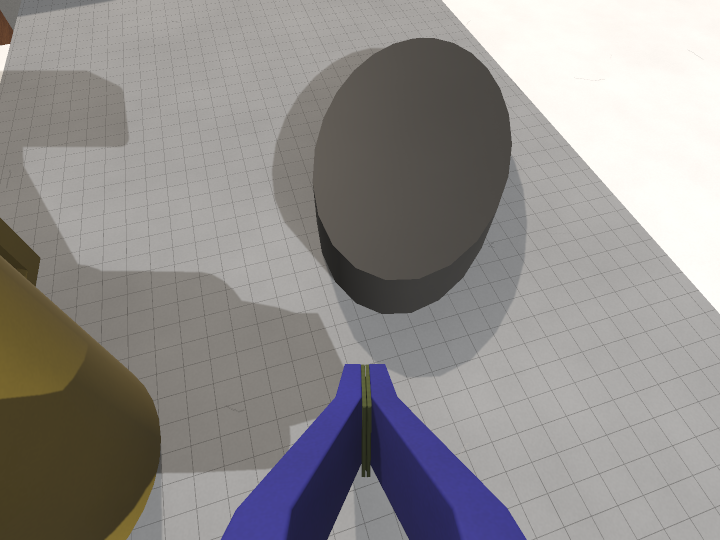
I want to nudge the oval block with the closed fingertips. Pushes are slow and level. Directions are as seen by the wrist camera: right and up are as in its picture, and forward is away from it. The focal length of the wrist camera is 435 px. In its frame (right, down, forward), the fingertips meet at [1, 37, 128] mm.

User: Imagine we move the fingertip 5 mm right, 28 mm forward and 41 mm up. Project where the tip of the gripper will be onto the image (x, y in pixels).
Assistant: [377, 260]

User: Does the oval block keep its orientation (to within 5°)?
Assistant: Yes.
